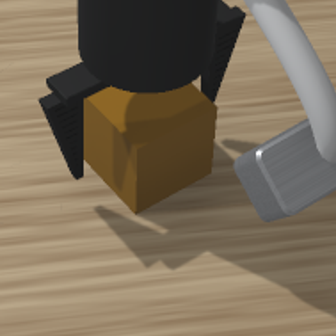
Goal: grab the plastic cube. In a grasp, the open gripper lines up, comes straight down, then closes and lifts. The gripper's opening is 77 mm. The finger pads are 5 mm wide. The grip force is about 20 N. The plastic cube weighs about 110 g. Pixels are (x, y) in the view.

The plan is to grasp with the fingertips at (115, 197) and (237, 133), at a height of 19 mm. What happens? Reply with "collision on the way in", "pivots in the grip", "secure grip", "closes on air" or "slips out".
secure grip
